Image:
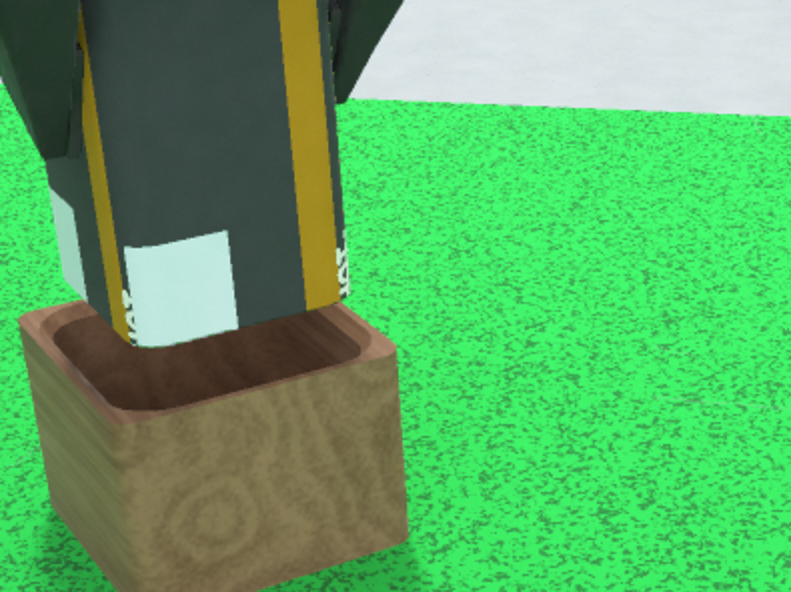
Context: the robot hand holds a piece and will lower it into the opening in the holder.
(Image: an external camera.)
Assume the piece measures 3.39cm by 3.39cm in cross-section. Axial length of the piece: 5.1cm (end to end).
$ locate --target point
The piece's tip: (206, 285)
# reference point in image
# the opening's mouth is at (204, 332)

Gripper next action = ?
It's lined up and straight, so guide it straight in.

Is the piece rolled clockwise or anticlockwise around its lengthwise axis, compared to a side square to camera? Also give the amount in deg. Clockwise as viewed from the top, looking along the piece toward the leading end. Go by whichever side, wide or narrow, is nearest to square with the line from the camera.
Anticlockwise, 20°

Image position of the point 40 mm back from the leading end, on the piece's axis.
(173, 14)

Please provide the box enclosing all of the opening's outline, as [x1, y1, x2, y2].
[38, 263, 376, 414]

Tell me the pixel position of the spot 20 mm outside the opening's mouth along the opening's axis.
(188, 205)

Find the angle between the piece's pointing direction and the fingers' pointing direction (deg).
28°

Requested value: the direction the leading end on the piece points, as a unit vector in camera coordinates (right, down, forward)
[-0.01, 0.87, 0.50]

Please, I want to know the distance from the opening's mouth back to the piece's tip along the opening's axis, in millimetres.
7 mm

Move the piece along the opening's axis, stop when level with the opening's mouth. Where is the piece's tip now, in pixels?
(211, 329)

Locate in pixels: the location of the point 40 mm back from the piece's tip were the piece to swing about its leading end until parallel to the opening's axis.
(173, 14)

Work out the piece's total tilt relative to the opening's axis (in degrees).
0°
